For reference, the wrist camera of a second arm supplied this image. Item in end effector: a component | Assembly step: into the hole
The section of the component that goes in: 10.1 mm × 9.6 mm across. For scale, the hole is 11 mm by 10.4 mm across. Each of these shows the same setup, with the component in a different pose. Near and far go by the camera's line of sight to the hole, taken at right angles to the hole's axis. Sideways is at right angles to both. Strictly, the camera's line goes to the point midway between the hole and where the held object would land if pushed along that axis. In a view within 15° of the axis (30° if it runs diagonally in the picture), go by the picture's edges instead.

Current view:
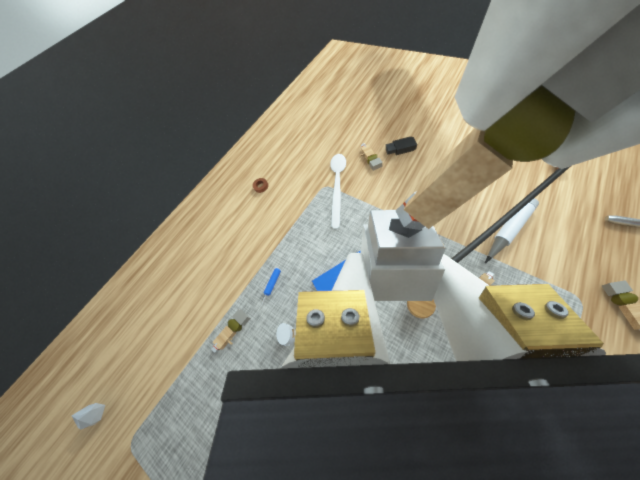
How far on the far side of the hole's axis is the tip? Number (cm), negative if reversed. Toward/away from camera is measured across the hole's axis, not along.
0.17
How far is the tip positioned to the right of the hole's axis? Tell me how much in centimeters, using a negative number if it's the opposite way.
0.07
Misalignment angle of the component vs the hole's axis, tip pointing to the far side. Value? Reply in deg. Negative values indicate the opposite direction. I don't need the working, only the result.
10
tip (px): (408,217)
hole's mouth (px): (404,226)

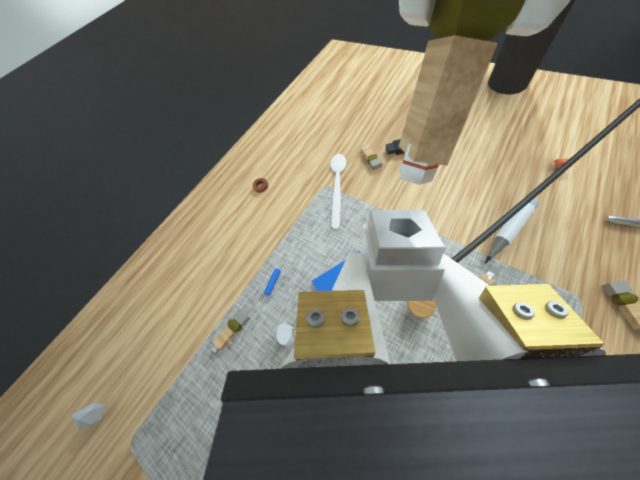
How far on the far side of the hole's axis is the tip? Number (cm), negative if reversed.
0.18
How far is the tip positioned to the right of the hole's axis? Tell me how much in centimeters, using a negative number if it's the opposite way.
-0.06
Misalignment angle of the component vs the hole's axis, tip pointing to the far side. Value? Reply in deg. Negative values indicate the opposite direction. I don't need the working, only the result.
-6
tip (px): (413,177)
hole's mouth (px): (404,226)

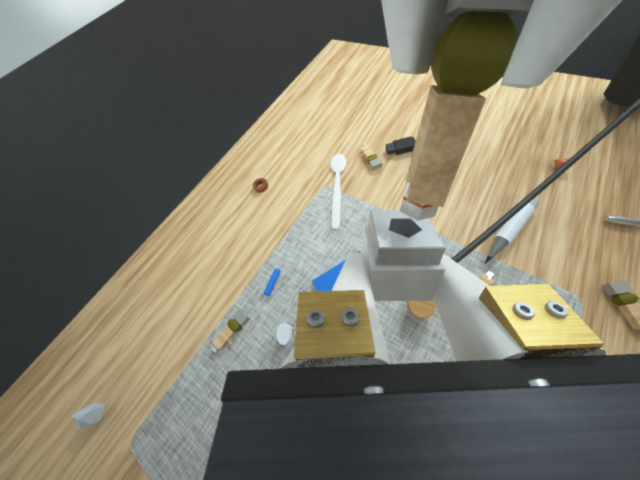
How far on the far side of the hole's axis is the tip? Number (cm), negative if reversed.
-0.19
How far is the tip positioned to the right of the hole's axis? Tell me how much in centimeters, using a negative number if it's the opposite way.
0.25
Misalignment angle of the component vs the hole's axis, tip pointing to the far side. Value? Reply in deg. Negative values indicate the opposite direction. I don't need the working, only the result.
-1
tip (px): (416,211)
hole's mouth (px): (404,226)

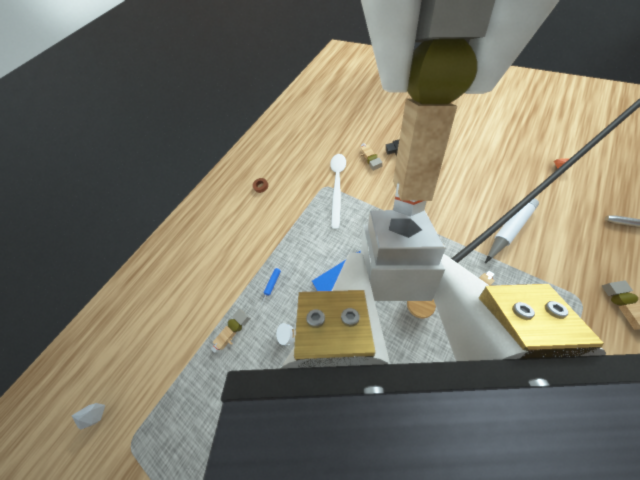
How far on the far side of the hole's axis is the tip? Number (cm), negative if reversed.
0.49
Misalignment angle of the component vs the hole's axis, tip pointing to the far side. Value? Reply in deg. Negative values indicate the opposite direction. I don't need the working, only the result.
-3
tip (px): (407,208)
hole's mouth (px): (404,226)

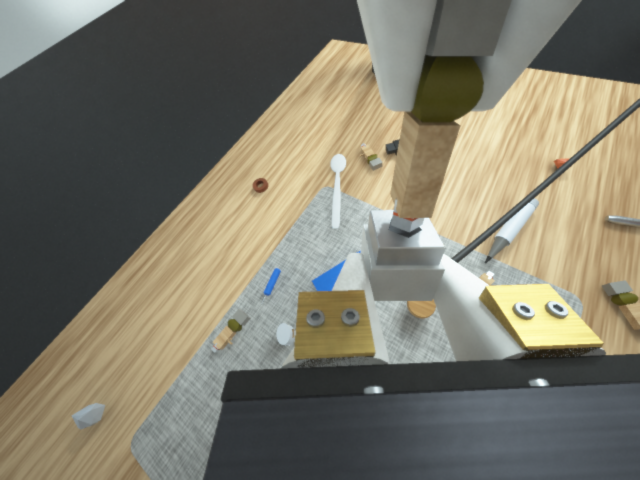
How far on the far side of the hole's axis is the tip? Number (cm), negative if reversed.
0.00
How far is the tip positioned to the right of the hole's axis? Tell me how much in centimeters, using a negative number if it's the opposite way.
0.00
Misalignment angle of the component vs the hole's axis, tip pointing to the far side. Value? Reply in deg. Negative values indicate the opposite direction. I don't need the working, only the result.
0
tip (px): (405,222)
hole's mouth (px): (404,226)

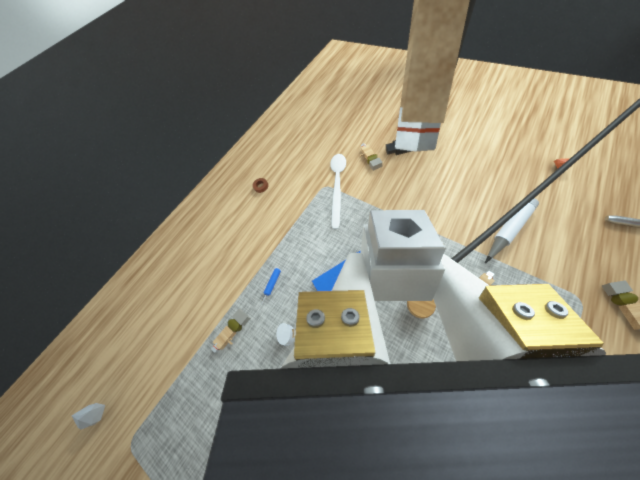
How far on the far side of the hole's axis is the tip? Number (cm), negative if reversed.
0.01
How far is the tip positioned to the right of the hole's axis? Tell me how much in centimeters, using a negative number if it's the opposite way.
-0.21
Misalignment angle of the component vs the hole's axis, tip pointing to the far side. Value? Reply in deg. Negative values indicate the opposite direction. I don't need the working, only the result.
-11
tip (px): (414,148)
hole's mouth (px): (404,226)

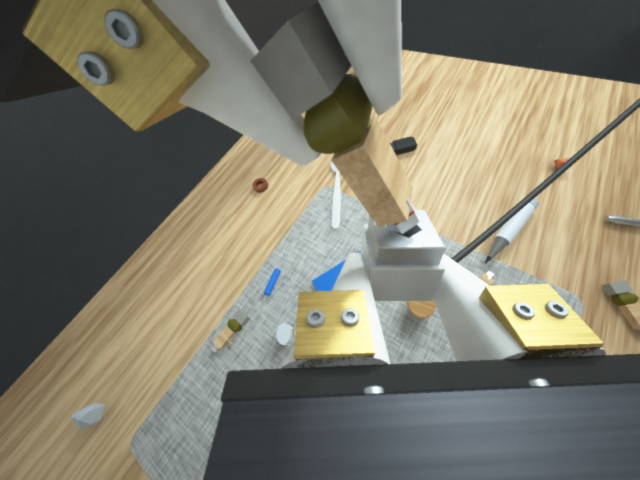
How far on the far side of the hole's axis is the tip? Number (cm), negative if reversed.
-0.15
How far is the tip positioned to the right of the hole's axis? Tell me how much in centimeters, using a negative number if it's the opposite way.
-0.02
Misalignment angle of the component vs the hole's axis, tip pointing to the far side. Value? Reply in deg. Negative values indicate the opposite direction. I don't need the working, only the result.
15
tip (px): (404,221)
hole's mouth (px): (404,226)

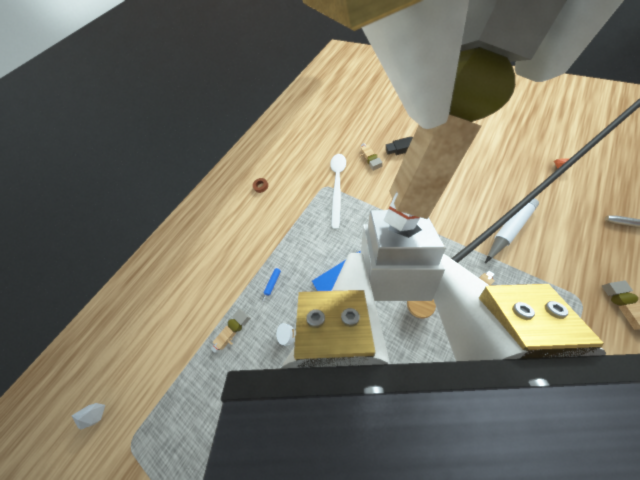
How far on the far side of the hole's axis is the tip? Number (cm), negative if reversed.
-0.33
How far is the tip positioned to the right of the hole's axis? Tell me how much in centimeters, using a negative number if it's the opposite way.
-0.23
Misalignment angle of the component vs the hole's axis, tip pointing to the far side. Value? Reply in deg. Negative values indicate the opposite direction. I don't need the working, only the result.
-10
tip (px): (397,222)
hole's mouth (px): (404,226)
